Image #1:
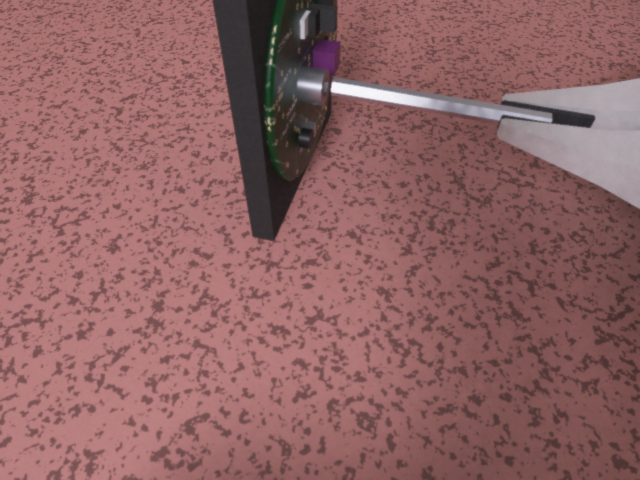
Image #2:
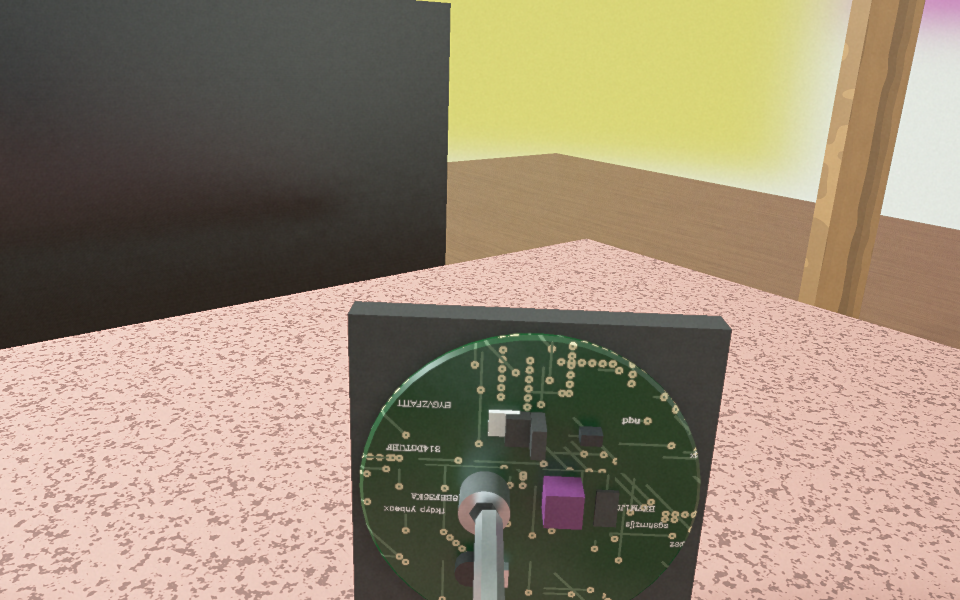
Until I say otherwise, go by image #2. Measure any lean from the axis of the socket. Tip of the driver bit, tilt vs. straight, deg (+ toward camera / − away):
2°
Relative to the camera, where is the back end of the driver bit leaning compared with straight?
Away from the camera
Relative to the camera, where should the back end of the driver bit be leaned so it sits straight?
Toward the camera
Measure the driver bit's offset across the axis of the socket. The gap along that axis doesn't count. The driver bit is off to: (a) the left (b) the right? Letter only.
b
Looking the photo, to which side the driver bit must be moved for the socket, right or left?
Left
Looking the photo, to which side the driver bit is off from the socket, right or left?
Right
